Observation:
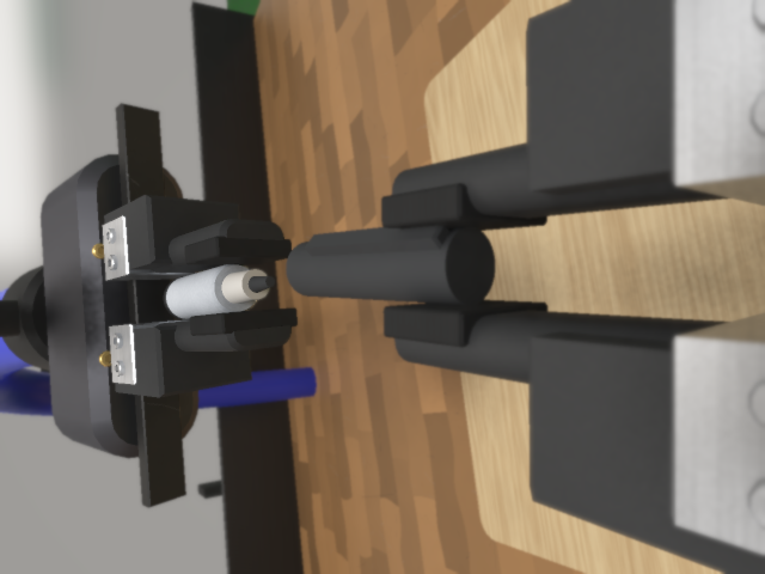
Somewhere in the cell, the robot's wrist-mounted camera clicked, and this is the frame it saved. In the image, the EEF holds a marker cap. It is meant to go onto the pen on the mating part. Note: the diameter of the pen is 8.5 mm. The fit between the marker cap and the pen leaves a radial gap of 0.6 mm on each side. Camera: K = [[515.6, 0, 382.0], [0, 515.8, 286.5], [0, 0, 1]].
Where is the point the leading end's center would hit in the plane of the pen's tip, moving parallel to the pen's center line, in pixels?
[280, 275]

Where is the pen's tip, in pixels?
[270, 281]

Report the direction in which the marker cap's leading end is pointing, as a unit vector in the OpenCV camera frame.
[-0.66, -0.02, 0.76]

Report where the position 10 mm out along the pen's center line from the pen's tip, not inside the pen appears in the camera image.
[291, 277]

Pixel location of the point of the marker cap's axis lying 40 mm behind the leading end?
[441, 266]

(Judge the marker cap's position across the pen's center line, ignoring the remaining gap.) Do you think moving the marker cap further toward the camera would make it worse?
No

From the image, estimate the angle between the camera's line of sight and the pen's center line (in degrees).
28 degrees

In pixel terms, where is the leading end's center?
[309, 269]

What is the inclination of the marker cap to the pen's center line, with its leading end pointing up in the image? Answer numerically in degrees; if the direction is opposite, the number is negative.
6

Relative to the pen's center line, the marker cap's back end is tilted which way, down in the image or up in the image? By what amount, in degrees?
down, 6 degrees
